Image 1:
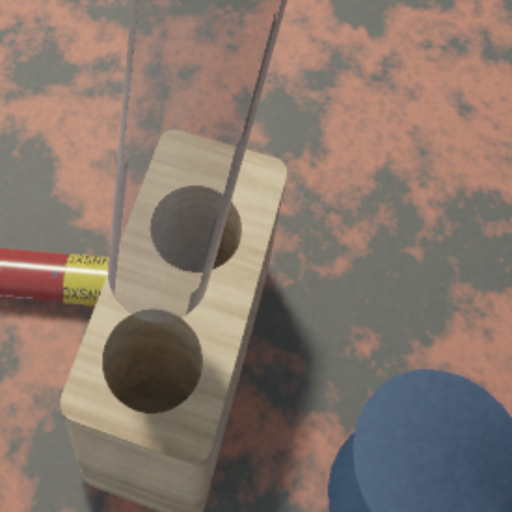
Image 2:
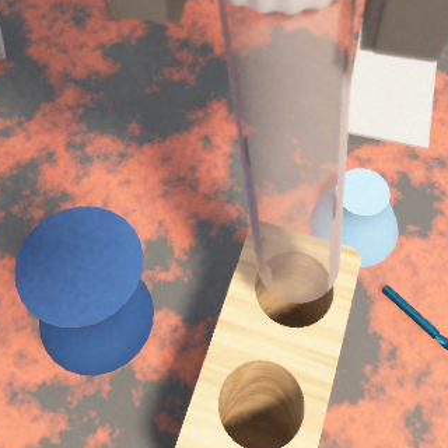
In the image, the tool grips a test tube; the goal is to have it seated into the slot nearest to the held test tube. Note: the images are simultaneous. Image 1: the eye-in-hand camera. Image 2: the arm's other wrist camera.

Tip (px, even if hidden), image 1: (158, 273)
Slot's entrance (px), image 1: (152, 359)
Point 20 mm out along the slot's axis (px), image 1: (151, 329)
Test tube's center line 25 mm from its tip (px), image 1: (168, 217)
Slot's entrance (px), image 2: (294, 288)
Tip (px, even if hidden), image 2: (298, 263)
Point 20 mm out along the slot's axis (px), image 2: (299, 259)
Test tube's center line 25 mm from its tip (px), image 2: (296, 221)
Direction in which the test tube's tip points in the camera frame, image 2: [0.09, 0.62, 0.78]
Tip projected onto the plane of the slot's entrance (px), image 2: (290, 312)
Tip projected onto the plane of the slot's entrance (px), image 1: (159, 328)
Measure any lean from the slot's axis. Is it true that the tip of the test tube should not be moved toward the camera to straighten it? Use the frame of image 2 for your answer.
No
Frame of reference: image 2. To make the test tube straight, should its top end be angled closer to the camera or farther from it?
It should be angled farther from the camera.
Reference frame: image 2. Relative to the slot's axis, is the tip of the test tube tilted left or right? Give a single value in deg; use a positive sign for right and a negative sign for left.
+4
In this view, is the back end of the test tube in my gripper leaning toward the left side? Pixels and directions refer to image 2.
Yes
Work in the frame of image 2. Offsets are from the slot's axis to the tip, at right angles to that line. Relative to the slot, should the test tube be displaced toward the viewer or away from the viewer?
Away from the viewer
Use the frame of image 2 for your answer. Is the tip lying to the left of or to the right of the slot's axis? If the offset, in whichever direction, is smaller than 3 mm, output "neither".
neither
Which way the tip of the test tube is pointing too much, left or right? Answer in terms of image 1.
It points too much to the left.
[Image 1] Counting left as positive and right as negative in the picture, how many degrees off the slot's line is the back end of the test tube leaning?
-5°
